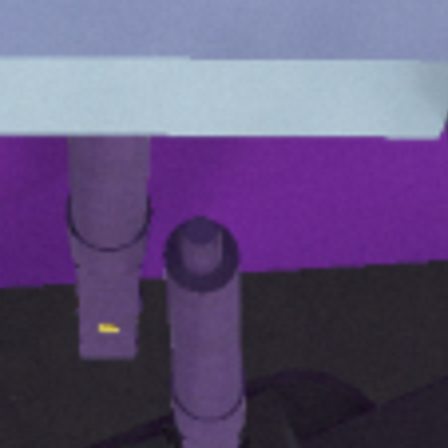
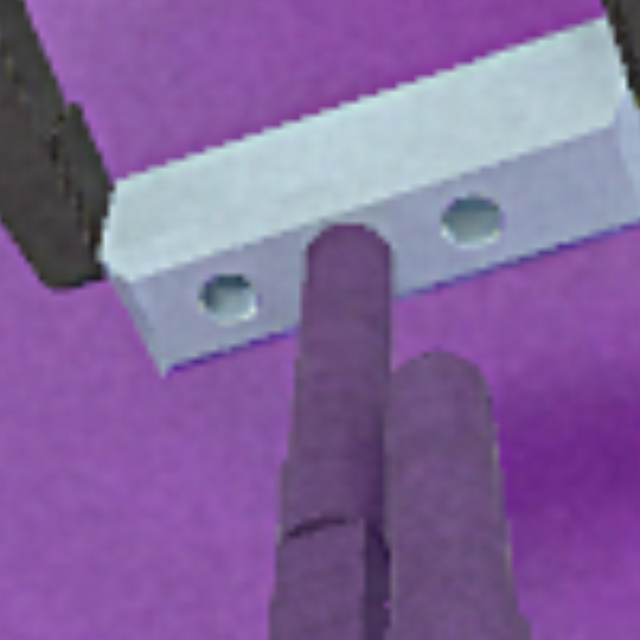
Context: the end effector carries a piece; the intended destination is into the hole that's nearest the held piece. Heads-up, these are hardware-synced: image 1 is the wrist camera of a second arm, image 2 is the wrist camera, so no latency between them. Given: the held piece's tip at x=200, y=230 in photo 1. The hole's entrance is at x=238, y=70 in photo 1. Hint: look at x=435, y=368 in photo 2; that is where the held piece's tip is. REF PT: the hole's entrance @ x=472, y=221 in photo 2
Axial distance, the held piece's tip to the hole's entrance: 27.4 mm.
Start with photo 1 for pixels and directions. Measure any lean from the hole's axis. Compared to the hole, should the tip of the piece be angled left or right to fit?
Right.
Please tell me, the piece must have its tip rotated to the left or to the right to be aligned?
To the right.
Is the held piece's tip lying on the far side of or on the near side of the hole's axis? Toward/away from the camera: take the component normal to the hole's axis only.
Near side
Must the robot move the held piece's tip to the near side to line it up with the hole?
No
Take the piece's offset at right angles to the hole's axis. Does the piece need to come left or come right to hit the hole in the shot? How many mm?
Right, 1 mm
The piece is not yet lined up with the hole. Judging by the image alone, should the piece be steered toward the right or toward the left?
Toward the right
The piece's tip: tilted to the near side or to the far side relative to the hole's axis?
Far side
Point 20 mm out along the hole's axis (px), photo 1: x=224, y=162
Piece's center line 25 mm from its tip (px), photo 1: x=205, y=337
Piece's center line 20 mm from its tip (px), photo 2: x=445, y=501
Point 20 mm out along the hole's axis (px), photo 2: x=477, y=347
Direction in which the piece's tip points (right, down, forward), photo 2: [0.01, -0.45, 0.90]
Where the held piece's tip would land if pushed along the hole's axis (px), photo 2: x=433, y=192
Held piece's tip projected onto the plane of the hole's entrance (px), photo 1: x=215, y=112
